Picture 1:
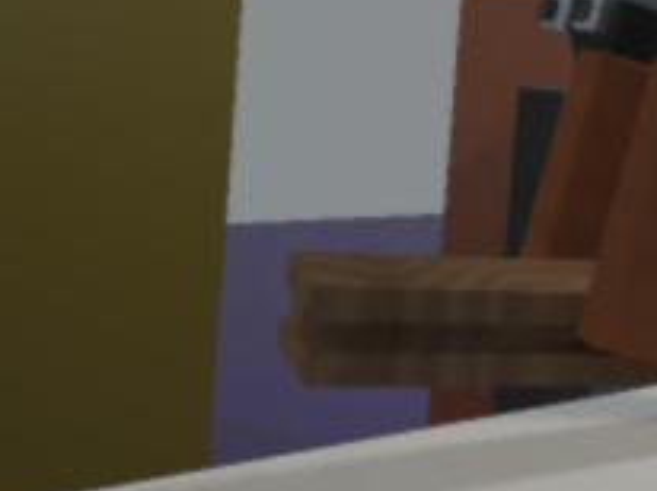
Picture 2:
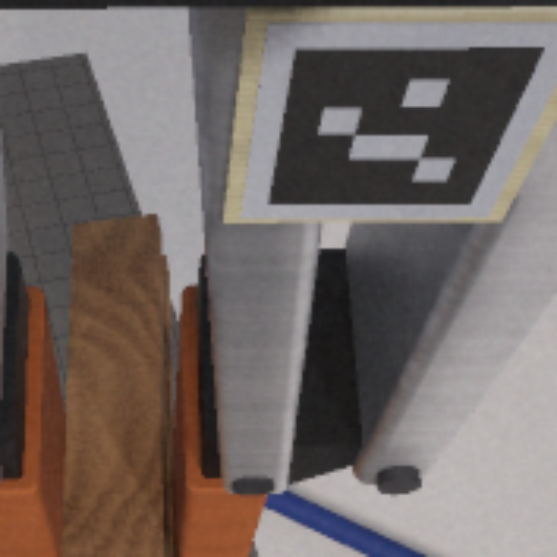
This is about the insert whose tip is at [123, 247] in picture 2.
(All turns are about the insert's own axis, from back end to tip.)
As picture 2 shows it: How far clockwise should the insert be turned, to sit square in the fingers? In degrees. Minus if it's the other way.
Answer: 9

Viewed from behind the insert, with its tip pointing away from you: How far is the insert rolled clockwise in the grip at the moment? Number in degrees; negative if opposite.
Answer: -9

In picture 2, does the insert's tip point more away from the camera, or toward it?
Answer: away

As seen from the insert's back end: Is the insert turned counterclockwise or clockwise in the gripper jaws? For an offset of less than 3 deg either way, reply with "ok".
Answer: counterclockwise
